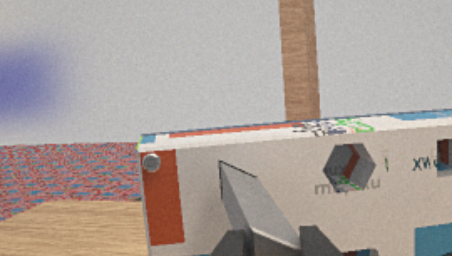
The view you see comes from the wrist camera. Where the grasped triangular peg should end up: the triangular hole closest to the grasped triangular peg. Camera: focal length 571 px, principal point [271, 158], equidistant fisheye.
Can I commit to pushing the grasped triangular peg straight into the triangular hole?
Yes. It's lined up and straight, so guide it straight in.

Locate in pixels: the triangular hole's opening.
[232, 179]

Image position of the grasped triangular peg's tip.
[234, 181]

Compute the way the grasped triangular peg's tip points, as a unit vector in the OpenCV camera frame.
[-0.17, -0.18, 0.97]

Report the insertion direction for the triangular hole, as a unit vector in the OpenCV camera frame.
[-0.17, -0.17, 0.97]

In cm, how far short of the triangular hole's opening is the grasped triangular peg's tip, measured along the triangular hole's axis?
Unclear when looking along the axis: roughly 0.00 to 2.00 cm. A side view would help.

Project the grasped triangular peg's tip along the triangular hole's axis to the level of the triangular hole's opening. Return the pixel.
[233, 179]

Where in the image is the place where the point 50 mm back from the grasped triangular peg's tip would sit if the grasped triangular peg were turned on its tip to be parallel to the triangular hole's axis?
[252, 218]

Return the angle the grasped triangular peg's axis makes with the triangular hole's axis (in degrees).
0°

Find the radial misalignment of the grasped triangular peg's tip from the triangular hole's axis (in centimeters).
0.02 cm
